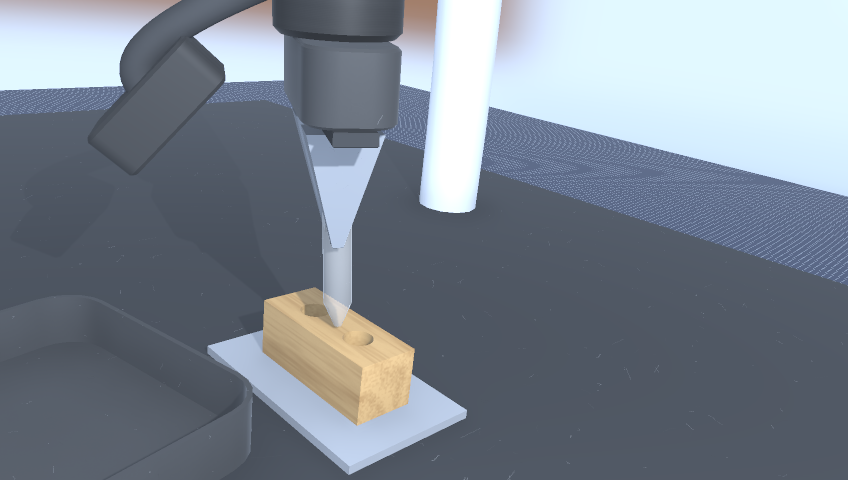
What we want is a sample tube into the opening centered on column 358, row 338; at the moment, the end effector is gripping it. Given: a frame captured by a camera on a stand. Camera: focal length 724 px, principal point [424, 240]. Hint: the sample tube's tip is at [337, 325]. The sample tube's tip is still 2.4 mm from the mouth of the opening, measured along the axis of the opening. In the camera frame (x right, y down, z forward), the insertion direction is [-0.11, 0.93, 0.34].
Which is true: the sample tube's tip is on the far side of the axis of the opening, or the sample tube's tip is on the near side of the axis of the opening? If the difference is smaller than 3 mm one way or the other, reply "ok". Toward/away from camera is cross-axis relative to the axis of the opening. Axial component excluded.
far side

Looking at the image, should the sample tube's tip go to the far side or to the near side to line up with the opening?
near side

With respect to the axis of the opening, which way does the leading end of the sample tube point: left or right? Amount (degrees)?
right, 5°

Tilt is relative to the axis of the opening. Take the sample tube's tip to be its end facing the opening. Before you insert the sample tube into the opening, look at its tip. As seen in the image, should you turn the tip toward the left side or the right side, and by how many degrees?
The left side, 5 degrees

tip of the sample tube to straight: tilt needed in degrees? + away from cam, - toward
+5°

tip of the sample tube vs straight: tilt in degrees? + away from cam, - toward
-5°

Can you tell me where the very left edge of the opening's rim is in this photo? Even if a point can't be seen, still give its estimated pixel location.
[342, 337]

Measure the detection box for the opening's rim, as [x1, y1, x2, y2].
[342, 330, 373, 345]

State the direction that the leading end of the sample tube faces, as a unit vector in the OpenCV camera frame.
[-0.03, 0.96, 0.28]

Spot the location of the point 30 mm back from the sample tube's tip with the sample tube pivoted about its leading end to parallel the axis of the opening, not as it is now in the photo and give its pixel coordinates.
[342, 270]

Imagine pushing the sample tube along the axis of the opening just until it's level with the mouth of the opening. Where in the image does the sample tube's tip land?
[337, 329]

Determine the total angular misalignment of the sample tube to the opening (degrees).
6°
